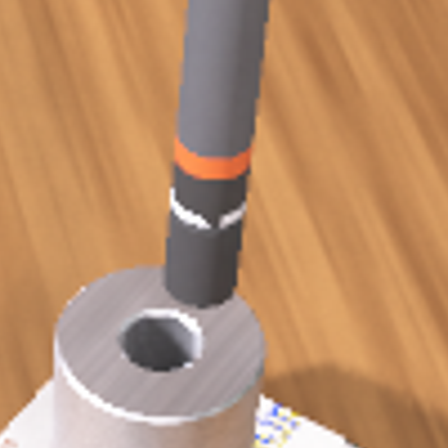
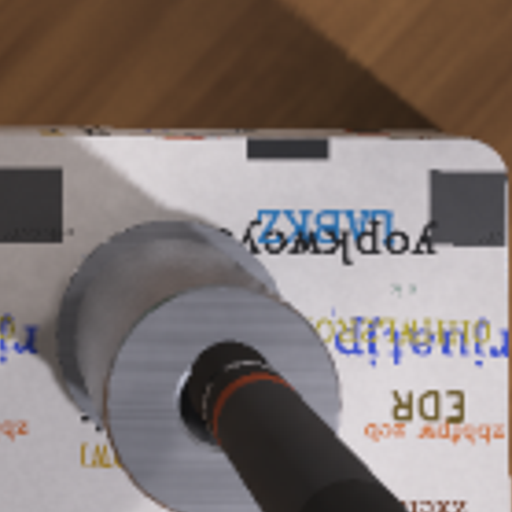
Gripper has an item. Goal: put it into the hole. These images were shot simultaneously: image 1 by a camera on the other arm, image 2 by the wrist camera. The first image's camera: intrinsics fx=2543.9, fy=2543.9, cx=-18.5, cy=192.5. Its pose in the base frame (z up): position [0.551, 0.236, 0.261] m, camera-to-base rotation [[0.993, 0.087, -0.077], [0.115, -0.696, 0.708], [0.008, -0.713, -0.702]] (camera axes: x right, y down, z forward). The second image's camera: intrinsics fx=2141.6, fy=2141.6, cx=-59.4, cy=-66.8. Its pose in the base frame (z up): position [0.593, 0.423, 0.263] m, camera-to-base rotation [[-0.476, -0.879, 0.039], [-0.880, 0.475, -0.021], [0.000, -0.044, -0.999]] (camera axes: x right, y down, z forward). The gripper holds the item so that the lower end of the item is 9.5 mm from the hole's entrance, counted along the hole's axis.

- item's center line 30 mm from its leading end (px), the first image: (221, 67)
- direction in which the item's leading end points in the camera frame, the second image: [0.00, 0.04, 1.00]
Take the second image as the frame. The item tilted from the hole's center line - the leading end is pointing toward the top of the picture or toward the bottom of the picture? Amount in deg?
0°
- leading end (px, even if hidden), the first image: (199, 288)
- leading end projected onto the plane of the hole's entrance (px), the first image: (193, 350)
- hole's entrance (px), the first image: (160, 339)
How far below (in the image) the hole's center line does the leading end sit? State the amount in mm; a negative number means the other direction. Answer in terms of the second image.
-3.6
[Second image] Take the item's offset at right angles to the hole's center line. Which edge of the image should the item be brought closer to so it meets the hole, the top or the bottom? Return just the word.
bottom
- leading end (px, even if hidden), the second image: (228, 382)
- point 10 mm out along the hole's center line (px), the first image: (166, 274)
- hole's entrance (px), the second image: (223, 404)
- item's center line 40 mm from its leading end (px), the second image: (302, 476)
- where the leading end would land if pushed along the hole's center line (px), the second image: (215, 365)
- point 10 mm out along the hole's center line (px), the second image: (237, 424)
